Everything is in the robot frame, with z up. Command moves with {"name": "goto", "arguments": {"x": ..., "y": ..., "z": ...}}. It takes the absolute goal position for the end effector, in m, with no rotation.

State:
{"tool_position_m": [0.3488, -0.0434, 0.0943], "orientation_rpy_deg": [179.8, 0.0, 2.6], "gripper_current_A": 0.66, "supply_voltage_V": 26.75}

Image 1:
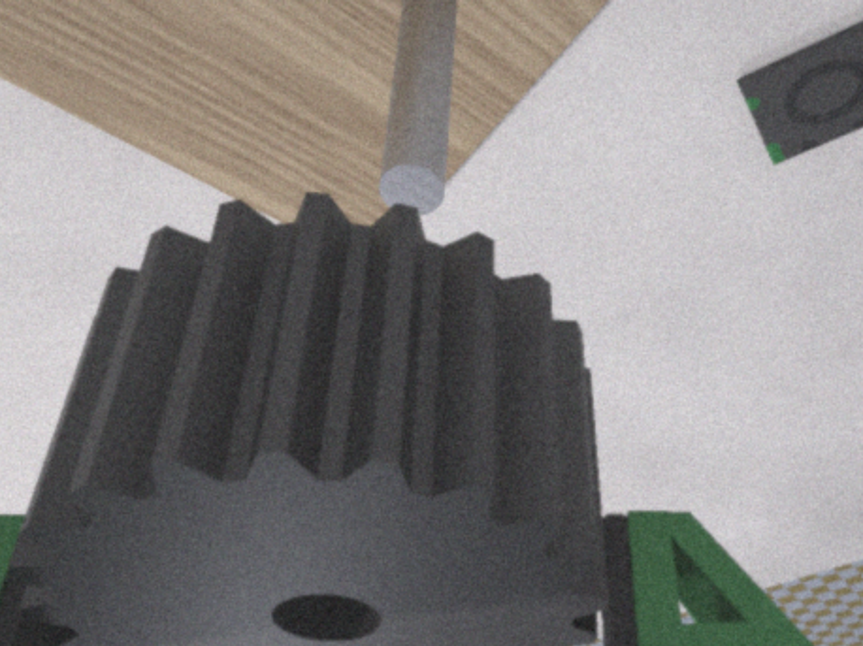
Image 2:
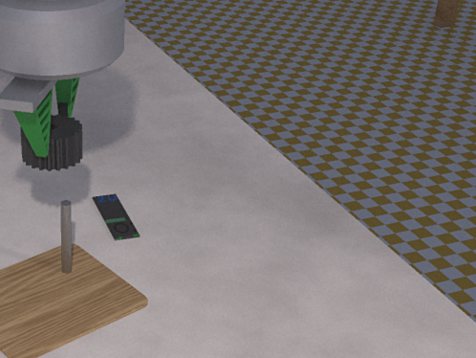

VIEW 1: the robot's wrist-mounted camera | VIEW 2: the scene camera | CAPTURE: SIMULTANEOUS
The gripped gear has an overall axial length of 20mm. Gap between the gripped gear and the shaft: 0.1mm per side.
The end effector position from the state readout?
[0.3488, -0.0434, 0.0943]

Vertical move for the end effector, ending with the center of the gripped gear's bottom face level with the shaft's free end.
{"name": "goto", "arguments": {"x": 0.3488, "y": -0.0434, "z": 0.0615}}
